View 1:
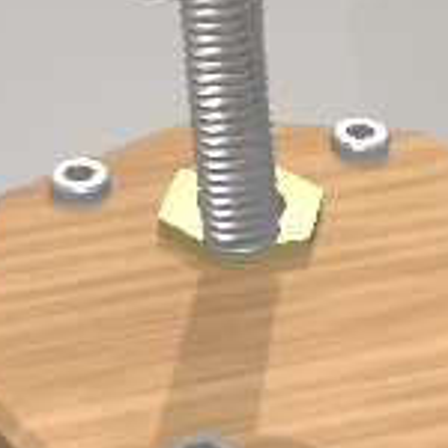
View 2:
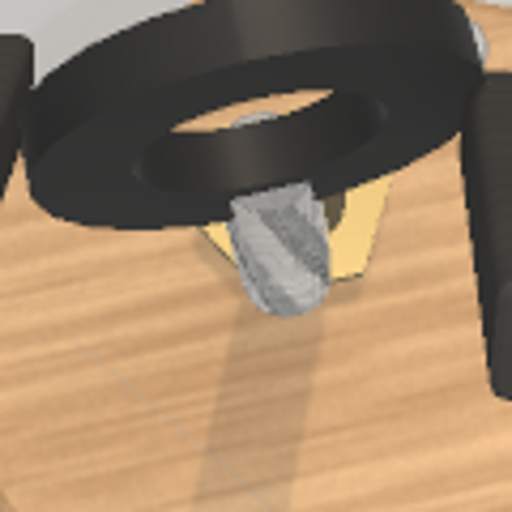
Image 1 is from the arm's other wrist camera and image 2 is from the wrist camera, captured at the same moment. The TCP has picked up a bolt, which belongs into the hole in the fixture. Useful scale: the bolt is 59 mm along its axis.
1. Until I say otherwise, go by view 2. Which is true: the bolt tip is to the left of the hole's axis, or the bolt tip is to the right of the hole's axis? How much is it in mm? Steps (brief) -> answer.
Leading end at (286, 274), hole at (293, 197)
Gap along the axis ≈ 0.6 mm
Pushed straight in, it lands at (286, 275)
Its miss has a component of 7.4 px left
Scale that way ≈ 11.46 px/mm
Offset = 7.4 / 11.46 = 0.6 mm
Answer: left, 0.6 mm
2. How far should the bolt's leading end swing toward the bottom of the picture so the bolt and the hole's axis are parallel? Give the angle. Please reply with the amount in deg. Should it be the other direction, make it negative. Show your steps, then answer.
Leading end at (286, 274)
50 mm back along its center line: (245, 74)
If it were straight, that would be at (313, 136)
The difference has a component of 63.6 px toward the top of the picture
At about 14.69 px/mm, that's 63.6 / 14.69 = 4.3 mm
Its rear end leans asin(4.3 / 50) = 5° that way, so its leading end points toward the bottom of the picture
Answer: -5
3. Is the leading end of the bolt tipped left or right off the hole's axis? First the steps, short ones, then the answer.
Leading end at (286, 274)
50 mm back along its center line: (245, 74)
If it were straight, that would be at (313, 136)
The difference has a component of 67.3 px left
At about 15.07 px/mm, that's 67.3 / 15.07 = 4.5 mm
Its rear end leans asin(4.5 / 50) = 5° that way, so its leading end points right
Answer: right
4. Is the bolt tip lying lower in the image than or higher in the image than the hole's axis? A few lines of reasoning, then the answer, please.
Leading end at (286, 274), hole at (293, 197)
Gap along the axis ≈ 0.6 mm
Pushed straight in, it lands at (286, 275)
Its miss has a component of 77.7 px toward the bottom of the picture
Scale that way ≈ 11.41 px/mm
Offset = 77.7 / 11.41 = 6.8 mm
Answer: lower
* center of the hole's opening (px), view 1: (241, 202)
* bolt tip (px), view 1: (241, 236)
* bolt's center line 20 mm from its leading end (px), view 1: (225, 48)
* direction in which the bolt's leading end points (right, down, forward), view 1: [0.08, 0.94, 0.34]
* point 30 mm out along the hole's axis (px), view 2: (308, 113)
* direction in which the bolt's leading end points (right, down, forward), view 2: [0.06, 0.43, 0.90]
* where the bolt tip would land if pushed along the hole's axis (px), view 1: (241, 241)
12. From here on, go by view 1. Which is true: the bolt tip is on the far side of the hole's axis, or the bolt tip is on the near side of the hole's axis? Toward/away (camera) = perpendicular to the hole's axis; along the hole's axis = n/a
near side
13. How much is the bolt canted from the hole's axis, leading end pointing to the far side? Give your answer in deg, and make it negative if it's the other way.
-4
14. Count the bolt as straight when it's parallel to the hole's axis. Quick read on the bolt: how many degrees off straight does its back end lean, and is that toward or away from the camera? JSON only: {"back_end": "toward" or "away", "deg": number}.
{"back_end": "away", "deg": 4}
